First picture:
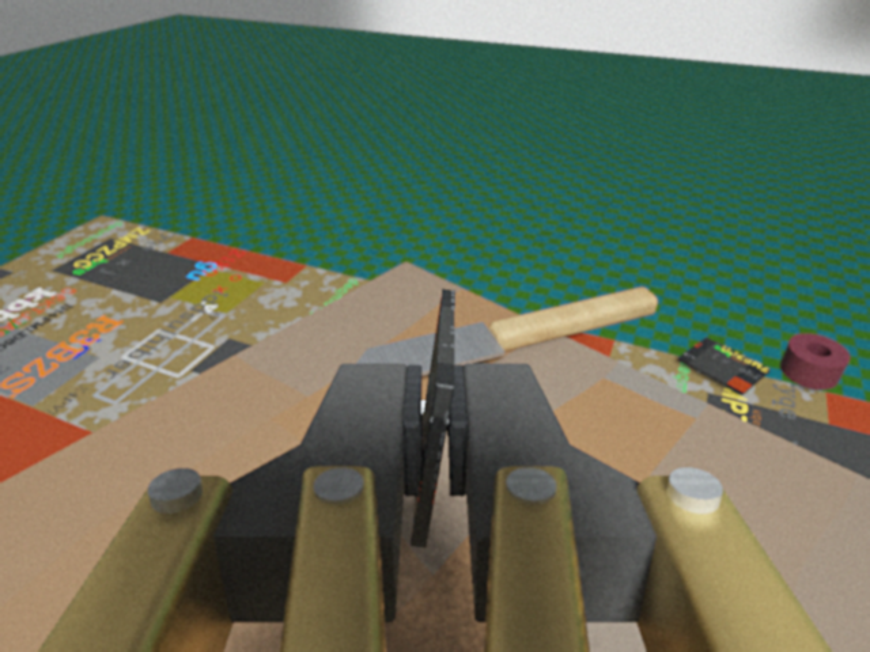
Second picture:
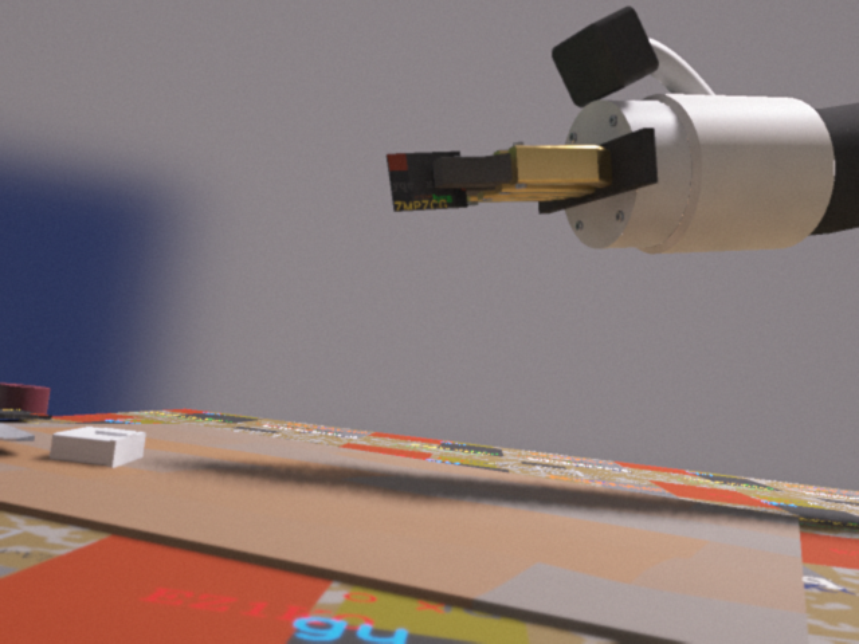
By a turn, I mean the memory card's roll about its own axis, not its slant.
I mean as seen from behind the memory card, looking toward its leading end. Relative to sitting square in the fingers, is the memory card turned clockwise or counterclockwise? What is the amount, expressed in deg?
Clockwise, 8 degrees
